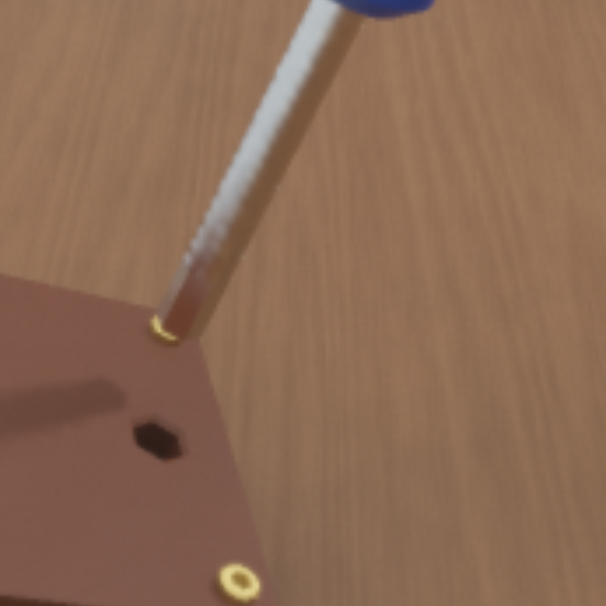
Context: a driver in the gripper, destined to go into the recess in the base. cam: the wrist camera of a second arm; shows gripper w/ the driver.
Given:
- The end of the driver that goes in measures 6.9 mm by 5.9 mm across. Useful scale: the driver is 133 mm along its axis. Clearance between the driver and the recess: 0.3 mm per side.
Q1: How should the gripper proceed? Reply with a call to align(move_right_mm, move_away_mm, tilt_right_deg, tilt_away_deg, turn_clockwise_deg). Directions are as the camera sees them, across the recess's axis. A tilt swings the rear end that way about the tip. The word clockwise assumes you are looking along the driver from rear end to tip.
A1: align(5.1, -8.6, 2, 1, 0)
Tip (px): (177, 326)
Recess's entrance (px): (159, 437)
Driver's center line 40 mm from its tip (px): (302, 79)
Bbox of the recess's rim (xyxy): [135, 418, 183, 457]
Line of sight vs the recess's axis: 54°
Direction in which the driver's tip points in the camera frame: [-0.43, 0.83, 0.36]
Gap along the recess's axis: 10.4 mm
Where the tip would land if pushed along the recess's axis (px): (145, 384)
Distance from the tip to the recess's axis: 10.0 mm
